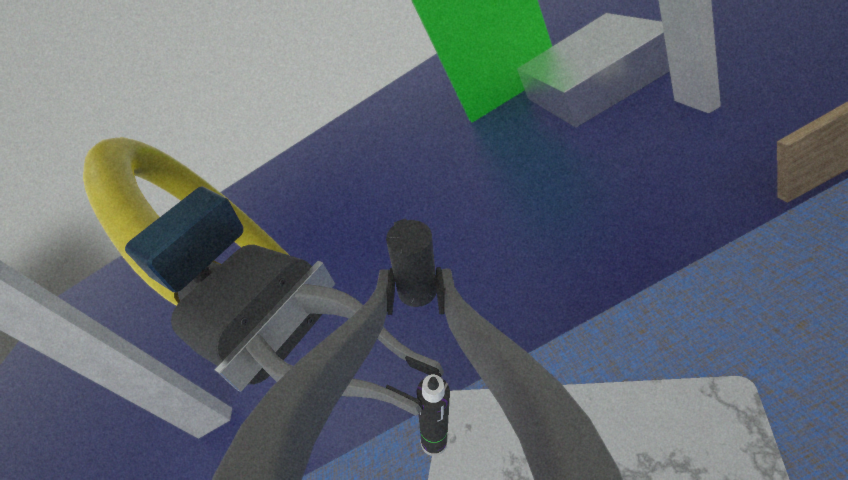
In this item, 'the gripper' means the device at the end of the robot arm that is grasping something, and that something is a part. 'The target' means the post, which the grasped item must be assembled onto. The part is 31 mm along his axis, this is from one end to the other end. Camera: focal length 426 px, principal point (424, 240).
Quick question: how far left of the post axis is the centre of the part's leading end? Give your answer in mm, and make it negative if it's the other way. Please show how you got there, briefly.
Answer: Leading end at (417, 290), post at (433, 379)
Gap along the axis ≈ 65.4 mm
Pushed straight on, it lands at (421, 365)
Its miss has a component of 10.7 px left
Scale that way ≈ 2.02 px/mm
Offset = 10.7 / 2.02 = 5.3 mm
So: 5.3
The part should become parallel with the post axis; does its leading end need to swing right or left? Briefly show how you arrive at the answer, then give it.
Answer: Leading end at (417, 290)
30 mm back along its center line: (409, 238)
If it were straight, that would be at (414, 238)
The difference has a component of 4.9 px left
At about 3.01 px/mm, that's 4.9 / 3.01 = 1.6 mm
Its tail end leans asin(1.6 / 30) = 3° that way, so its leading end points right
So: left
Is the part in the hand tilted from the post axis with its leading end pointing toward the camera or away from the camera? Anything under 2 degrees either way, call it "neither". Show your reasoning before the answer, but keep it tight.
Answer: Leading end at (417, 290)
30 mm back along its center line: (409, 238)
If it were straight, that would be at (414, 238)
The difference has a component of 0.0 px toward the camera
At about 2.25 px/mm, that's 0.0 / 2.25 = 0.0 mm
Its tail end leans asin(0.0 / 30) = 0° that way
So: neither
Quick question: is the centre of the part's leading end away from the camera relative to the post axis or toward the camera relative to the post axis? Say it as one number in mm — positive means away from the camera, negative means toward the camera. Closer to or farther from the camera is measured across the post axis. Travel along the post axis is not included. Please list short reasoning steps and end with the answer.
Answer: Leading end at (417, 290), post at (433, 379)
Gap along the axis ≈ 65.4 mm
Pushed straight on, it lands at (421, 365)
Its miss has a component of 14.8 px away from the camera
Scale that way ≈ 1.93 px/mm
Offset = 14.8 / 1.93 = 7.7 mm
So: 7.7
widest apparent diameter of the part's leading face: 39 px
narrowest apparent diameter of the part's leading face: 32 px
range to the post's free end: 21.9 cm
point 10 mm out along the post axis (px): (432, 371)
